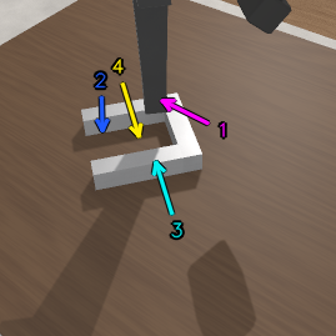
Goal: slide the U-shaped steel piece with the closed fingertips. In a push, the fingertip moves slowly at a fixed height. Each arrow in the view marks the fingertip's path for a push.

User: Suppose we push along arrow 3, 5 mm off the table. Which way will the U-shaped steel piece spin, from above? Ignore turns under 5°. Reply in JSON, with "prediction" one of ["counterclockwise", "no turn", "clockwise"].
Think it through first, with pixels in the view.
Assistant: The push goes from (171, 213) to (156, 162).
In the view, it goes mostly up.
The center of mass is at (148, 136).
The push's line passes through the center of mass.
Pushing up, through the center of mass, slides it with almost no turn.
Answer: {"prediction": "no turn"}
